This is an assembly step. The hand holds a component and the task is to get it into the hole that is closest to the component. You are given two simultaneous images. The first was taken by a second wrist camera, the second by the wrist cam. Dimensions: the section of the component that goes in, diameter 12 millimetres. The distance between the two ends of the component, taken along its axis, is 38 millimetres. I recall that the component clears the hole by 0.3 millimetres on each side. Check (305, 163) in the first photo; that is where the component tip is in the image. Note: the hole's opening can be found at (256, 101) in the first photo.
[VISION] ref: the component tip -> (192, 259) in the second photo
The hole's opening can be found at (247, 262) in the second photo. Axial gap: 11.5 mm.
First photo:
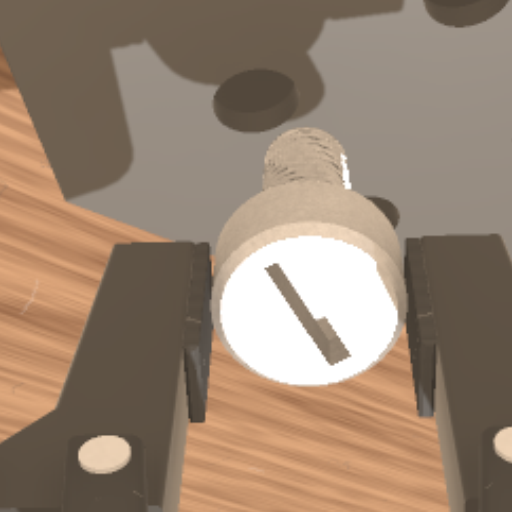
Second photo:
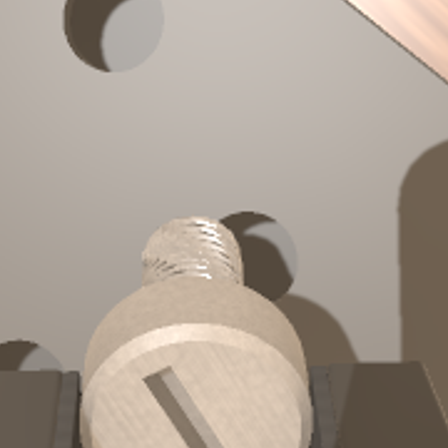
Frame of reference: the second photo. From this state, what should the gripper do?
Tilt the component's back end 7° left and 20° toward the top of the picture, pivoting on its tip. Move the component 0.56 cm right and 0.15 cm toward the bottom of the picture. Then guide it straight in.
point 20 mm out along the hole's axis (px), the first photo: (273, 205)
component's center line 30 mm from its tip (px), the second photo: (195, 390)
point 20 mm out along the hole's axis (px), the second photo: (232, 280)
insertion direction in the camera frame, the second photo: [0.13, -0.21, 0.97]
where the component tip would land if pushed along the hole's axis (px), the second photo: (203, 249)
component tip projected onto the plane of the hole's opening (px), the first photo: (294, 105)
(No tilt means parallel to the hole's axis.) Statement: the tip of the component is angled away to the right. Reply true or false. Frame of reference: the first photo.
true
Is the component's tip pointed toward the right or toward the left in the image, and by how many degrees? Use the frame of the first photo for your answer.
Toward the right, 5°
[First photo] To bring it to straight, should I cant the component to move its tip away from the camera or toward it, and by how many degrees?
Tip toward the camera, 21°
